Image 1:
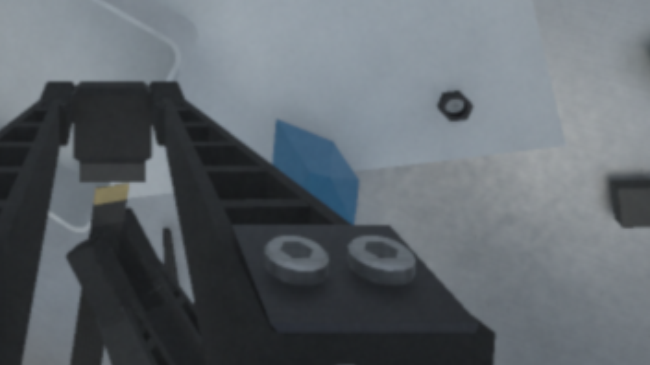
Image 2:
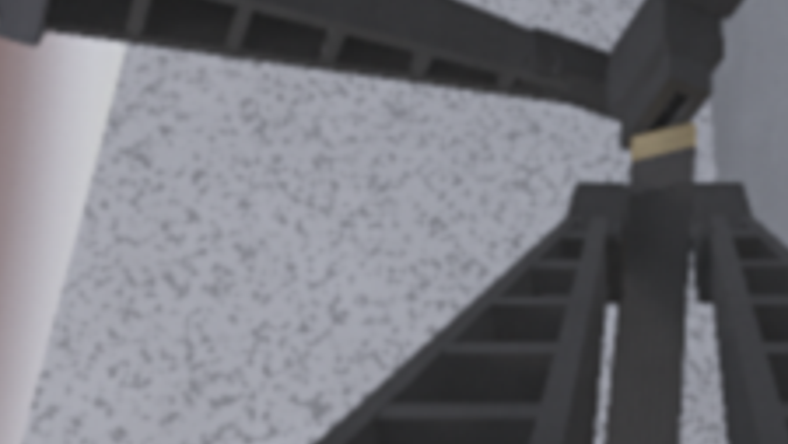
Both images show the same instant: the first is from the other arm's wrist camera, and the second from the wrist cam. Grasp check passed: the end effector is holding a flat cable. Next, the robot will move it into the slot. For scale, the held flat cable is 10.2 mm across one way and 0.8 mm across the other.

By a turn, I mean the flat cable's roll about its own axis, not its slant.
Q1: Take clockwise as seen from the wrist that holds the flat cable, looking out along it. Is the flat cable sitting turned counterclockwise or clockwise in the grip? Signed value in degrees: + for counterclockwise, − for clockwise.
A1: 27

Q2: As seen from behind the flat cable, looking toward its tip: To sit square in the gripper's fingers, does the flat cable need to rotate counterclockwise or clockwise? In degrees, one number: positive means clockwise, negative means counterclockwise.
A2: 27

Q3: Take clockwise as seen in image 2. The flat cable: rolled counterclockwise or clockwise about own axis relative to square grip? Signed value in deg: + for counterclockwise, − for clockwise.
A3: 27

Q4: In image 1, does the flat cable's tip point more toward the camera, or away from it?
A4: Toward

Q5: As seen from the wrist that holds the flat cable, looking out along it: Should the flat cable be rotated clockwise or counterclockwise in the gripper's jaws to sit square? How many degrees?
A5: 27° clockwise
